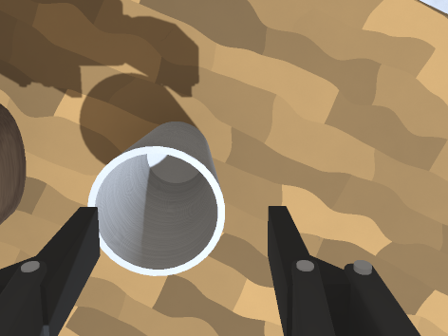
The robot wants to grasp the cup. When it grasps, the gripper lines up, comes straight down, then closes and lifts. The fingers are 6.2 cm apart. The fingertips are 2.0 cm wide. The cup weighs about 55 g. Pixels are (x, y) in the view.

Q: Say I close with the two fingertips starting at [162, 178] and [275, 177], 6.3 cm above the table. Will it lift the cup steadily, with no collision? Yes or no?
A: Yes
